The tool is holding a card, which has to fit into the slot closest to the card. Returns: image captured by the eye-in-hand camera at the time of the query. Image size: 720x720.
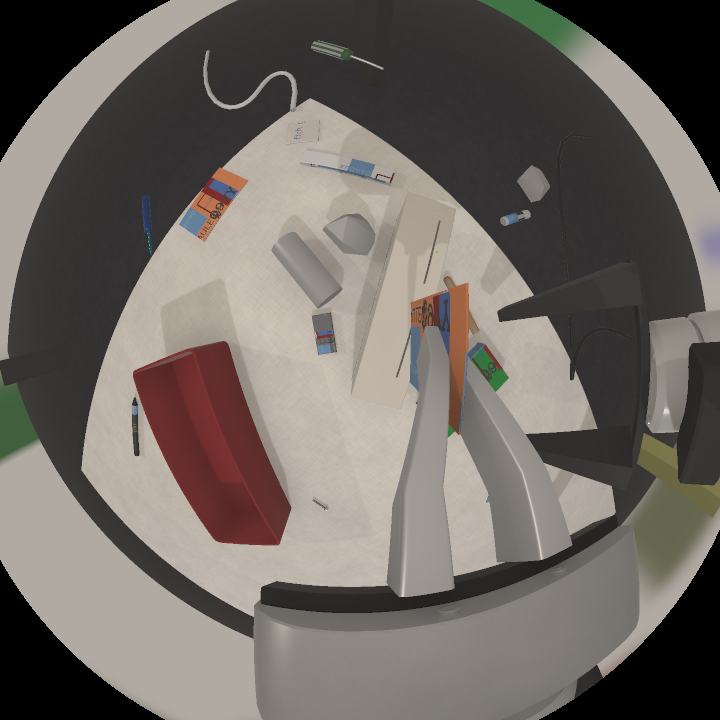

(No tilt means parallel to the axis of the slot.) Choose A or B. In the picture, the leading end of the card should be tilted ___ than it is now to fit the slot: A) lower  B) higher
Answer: B
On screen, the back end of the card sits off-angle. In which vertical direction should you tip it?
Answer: Down
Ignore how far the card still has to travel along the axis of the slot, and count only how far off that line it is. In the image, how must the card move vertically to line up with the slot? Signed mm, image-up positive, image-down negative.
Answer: -2.3 mm
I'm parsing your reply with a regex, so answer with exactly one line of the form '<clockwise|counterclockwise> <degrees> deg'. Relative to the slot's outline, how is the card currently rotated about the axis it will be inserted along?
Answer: counterclockwise 16 deg
